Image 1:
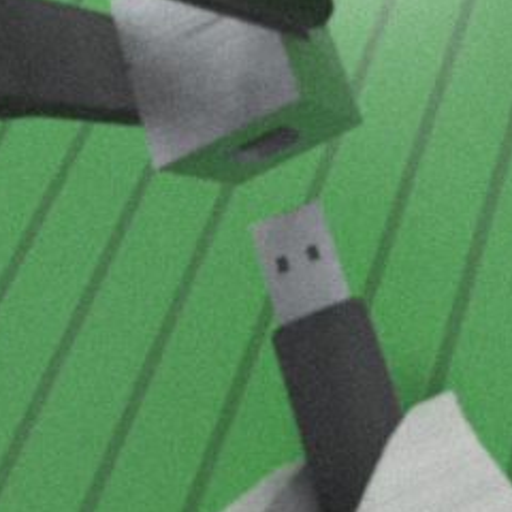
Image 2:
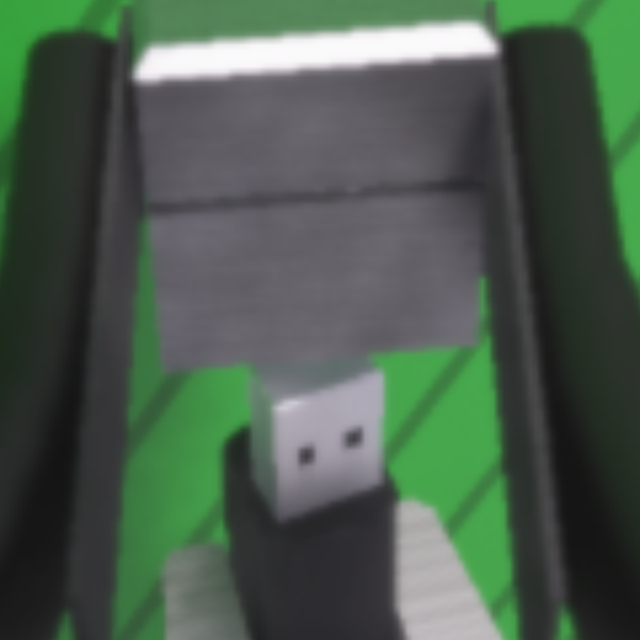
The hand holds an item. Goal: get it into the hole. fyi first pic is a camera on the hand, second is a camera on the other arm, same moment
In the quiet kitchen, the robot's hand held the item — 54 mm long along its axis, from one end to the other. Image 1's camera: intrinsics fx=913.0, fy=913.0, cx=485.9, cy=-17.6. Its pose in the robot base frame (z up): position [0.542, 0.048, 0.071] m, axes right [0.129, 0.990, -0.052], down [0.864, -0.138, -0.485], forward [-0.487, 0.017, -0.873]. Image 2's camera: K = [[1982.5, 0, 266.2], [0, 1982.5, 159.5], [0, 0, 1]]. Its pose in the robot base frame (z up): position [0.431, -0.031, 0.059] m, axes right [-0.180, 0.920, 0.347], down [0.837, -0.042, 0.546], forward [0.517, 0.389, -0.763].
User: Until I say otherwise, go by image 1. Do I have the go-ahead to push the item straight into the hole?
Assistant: No. Turn the item 19 degrees anticlockwise, as seen from its rear end. Then slide it straight in.
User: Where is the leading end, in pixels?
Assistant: (288, 217)
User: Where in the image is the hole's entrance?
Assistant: (266, 145)
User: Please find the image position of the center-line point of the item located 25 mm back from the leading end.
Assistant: (356, 436)
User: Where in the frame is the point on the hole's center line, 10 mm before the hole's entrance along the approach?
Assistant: (290, 222)
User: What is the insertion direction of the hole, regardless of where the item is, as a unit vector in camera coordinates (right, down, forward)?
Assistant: [-0.38, -0.84, 0.39]
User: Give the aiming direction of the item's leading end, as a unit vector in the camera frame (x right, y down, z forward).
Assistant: [-0.38, -0.84, 0.39]
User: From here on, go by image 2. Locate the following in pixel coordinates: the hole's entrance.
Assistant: (304, 253)
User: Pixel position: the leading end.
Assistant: (305, 353)
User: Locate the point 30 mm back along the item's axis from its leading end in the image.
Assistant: (311, 618)
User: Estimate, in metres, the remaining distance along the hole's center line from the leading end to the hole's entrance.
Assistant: 0.0094 m
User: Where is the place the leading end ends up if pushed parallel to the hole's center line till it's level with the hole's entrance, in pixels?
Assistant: (303, 254)
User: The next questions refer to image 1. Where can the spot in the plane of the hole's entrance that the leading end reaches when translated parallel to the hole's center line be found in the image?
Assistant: (265, 145)
